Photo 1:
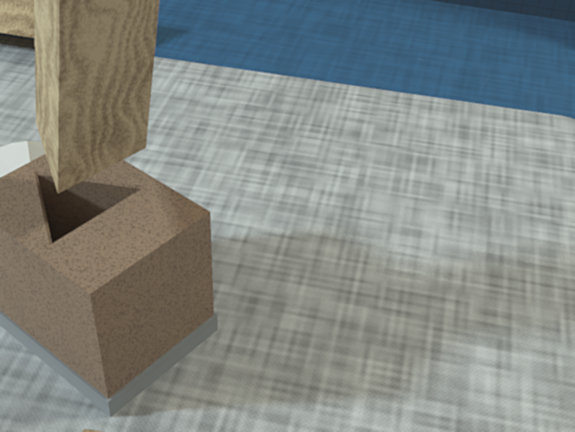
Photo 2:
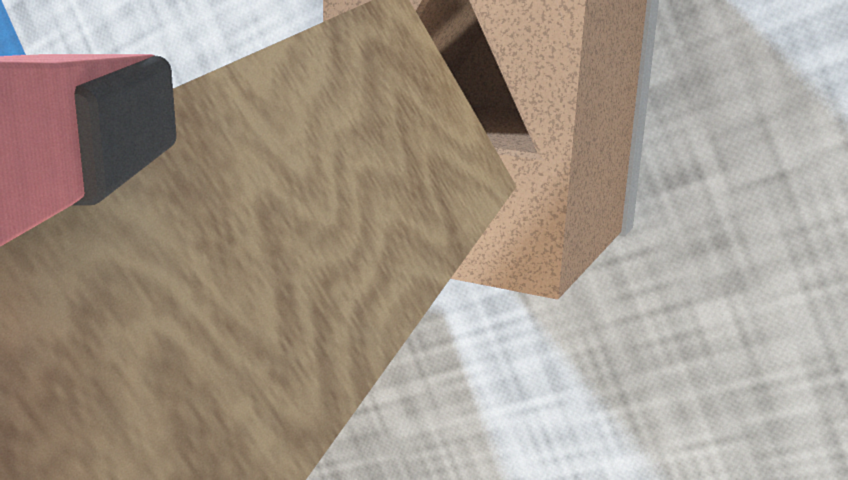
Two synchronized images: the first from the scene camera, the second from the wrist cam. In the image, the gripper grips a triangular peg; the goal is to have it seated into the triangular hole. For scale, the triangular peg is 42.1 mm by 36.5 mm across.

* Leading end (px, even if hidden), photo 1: (80, 156)
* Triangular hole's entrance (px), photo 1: (77, 199)
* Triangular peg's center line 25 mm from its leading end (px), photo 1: (82, 98)
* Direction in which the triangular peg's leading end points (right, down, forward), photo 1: [-0.18, 0.76, 0.63]
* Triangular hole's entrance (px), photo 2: (443, 83)
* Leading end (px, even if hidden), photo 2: (410, 116)
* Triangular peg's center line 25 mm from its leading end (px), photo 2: (360, 156)
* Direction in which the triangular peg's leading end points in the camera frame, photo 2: [0.32, -0.38, 0.87]
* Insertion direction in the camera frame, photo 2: [0.41, -0.26, 0.87]
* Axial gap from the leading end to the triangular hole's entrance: 20.7 mm
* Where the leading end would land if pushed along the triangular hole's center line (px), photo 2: (452, 101)
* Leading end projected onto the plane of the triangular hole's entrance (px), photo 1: (87, 200)
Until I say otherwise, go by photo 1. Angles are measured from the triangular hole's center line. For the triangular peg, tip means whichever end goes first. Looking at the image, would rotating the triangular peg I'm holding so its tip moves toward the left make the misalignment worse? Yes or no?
Yes
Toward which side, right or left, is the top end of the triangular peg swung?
right
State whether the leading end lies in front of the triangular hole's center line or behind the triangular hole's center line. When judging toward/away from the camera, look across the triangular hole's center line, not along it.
In front
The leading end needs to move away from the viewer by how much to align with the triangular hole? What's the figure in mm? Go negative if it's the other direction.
+1.8
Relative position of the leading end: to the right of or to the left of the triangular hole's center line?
Right
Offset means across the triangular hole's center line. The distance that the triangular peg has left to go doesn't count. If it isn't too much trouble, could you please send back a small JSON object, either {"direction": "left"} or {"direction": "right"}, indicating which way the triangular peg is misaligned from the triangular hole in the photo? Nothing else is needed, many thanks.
{"direction": "right"}
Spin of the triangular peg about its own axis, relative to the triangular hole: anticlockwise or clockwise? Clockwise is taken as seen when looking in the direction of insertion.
Anticlockwise
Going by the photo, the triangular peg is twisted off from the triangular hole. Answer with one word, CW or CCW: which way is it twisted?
CCW
